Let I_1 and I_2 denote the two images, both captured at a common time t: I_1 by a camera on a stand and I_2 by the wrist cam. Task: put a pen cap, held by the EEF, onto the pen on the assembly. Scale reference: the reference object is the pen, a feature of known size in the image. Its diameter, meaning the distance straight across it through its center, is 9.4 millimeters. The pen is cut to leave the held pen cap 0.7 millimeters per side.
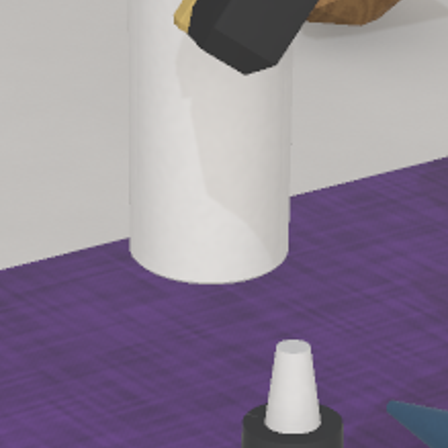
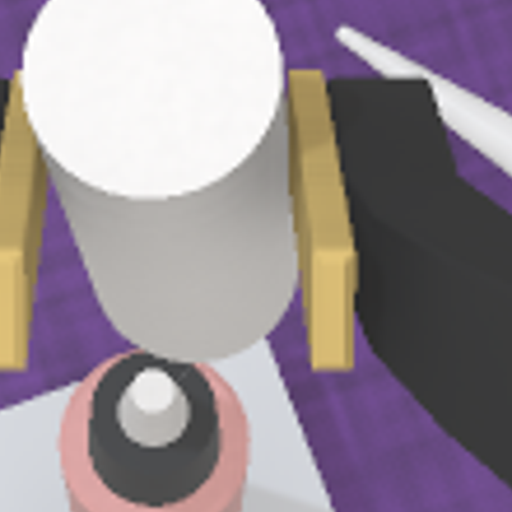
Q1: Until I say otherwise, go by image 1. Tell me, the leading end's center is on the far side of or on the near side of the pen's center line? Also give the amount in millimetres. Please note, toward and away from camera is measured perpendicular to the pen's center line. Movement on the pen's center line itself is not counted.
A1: 0.6 mm to the far side
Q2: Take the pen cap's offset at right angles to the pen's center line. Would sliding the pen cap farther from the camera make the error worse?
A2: Yes
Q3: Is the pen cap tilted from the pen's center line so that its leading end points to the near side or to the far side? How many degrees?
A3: 4 degrees to the far side
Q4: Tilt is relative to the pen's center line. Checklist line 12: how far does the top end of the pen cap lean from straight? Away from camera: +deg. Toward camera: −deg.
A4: -4°
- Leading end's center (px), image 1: (208, 250)
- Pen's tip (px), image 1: (293, 346)
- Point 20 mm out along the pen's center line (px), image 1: (295, 116)
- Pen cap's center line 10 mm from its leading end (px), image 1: (210, 137)
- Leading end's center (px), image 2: (195, 262)
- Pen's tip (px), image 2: (153, 390)
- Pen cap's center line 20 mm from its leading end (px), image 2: (174, 173)
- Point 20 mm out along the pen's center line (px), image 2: (151, 321)
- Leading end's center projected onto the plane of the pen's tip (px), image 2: (194, 293)
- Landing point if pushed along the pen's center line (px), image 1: (209, 343)
